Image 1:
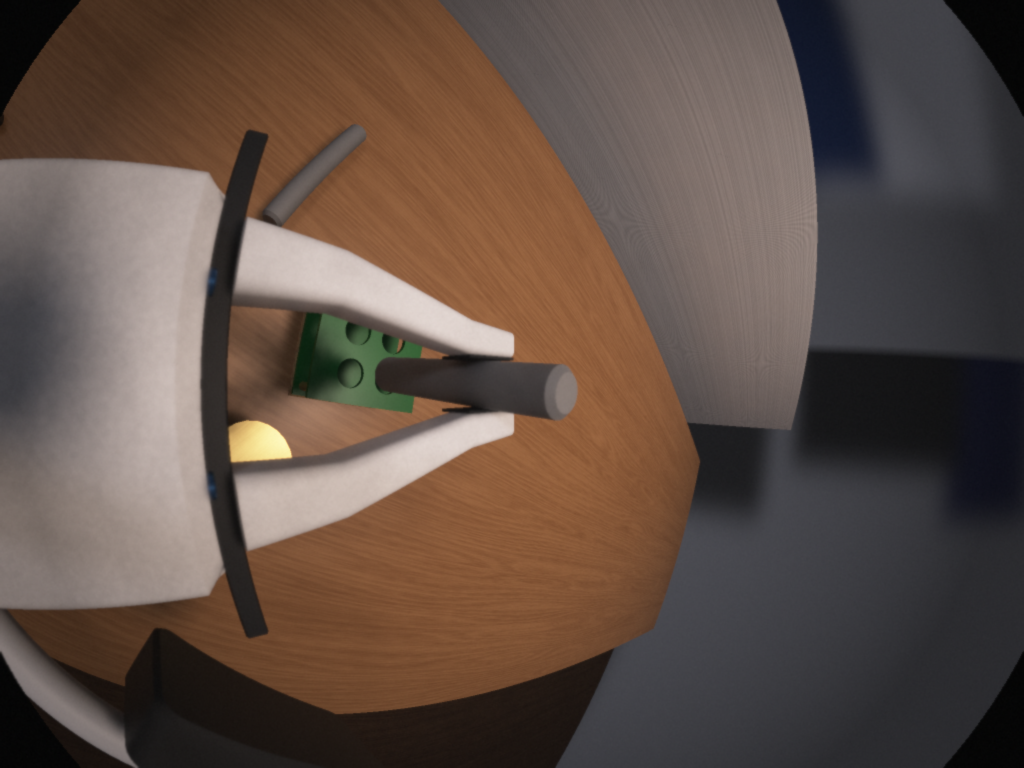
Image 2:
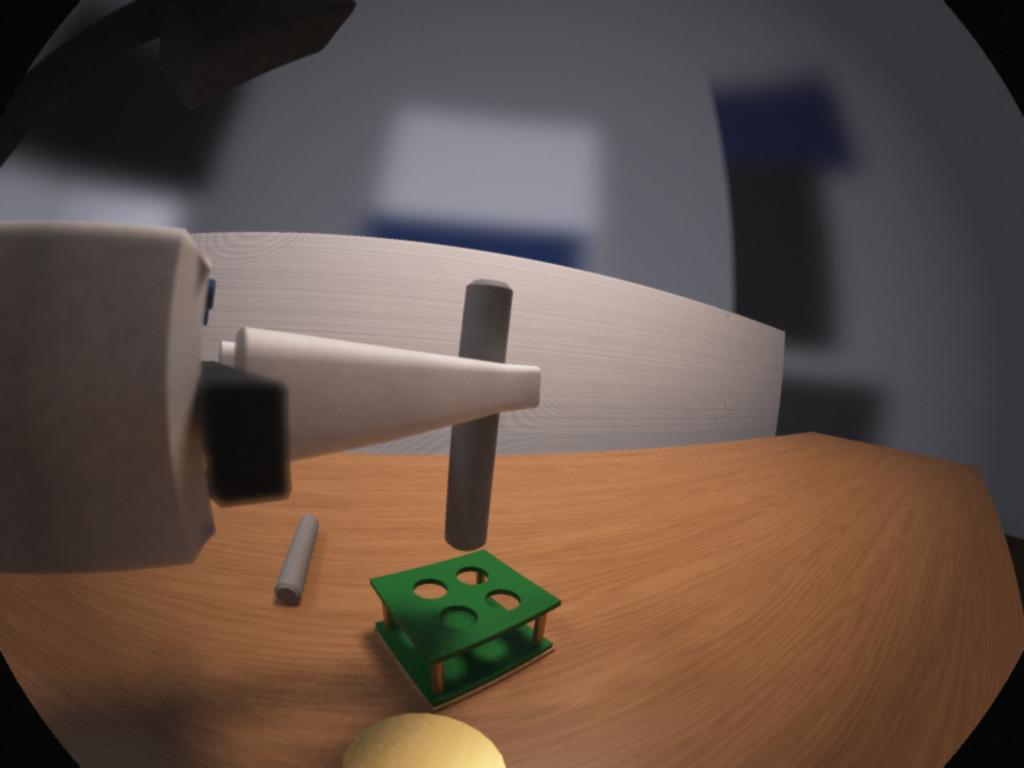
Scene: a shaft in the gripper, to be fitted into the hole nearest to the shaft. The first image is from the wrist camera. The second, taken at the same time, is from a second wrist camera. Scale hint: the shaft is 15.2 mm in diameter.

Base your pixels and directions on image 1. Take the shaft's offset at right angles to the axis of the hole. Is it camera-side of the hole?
No.
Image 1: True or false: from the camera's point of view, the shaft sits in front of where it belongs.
False
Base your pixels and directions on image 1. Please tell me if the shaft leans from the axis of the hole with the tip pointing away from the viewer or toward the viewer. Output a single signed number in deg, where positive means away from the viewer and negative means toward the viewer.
-0.1
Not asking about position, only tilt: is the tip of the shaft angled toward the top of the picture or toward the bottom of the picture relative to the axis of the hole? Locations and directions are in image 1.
Up
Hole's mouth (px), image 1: (350, 373)
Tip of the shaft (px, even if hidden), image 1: (387, 374)
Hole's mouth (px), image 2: (458, 616)
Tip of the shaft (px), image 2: (465, 543)
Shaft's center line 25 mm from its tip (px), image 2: (470, 480)
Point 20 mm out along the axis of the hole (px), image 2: (459, 578)
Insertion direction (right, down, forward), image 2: [-0.08, 0.99, 0.07]
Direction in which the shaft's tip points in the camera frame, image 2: [-0.11, 0.99, 0.09]
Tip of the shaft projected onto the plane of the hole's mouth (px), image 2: (462, 614)
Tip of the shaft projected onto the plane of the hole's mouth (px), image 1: (354, 373)
